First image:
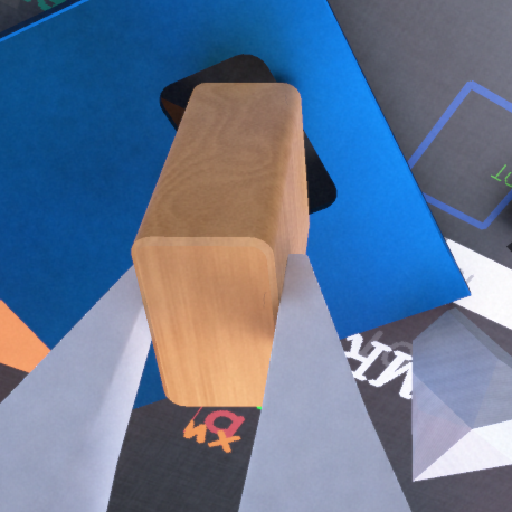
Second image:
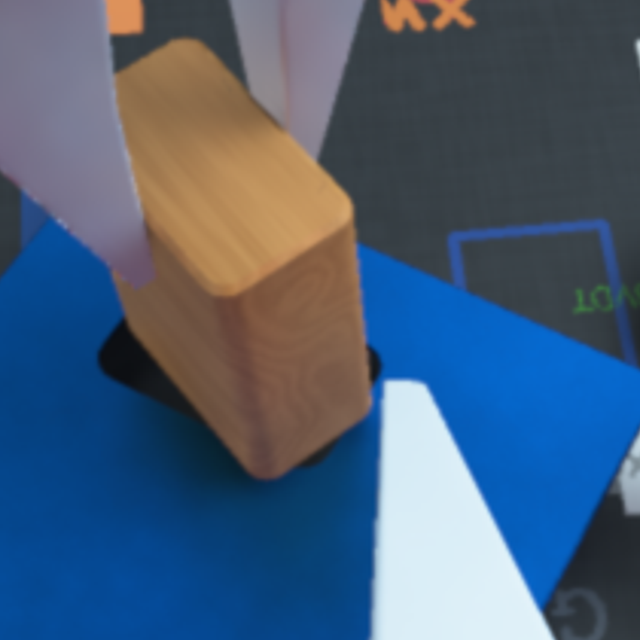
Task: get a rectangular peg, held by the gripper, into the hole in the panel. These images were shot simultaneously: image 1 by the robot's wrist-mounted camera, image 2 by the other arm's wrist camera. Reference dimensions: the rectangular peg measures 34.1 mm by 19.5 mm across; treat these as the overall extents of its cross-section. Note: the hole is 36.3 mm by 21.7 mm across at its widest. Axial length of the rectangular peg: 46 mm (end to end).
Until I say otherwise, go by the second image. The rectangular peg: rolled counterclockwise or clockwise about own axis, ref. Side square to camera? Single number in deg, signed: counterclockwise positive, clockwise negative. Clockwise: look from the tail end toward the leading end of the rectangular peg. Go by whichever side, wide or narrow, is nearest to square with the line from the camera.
24.7
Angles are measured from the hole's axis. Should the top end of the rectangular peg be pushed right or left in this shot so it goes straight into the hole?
Right.
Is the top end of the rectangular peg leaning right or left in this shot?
Left.
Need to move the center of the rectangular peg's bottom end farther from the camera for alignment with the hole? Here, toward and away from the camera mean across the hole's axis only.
yes
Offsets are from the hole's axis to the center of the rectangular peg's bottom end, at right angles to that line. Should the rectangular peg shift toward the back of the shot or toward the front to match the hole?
Toward the back
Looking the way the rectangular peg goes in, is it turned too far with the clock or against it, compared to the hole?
With it
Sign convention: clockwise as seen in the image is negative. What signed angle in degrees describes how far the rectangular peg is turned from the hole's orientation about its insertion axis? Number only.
-23.4
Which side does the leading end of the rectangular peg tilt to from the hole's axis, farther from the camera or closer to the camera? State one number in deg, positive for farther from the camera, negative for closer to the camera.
1.0
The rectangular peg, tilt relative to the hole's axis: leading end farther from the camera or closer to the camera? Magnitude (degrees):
1.0° farther
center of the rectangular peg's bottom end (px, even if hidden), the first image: [254, 162]
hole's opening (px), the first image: [252, 149]
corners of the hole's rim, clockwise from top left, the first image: [149, 92], [256, 46], [344, 201], [248, 237]
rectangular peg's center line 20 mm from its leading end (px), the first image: [239, 224]
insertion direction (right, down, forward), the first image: [-0.03, -0.62, 0.78]
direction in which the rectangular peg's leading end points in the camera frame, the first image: [0.01, -0.62, 0.78]
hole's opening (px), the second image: [239, 361]
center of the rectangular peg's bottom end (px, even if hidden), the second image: [248, 362]
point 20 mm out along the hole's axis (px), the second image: [226, 279]
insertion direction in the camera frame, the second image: [-0.01, 0.51, 0.86]
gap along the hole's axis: 1.5 mm
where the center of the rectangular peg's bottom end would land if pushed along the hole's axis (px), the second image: [249, 368]
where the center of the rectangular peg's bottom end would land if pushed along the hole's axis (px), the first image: [255, 157]
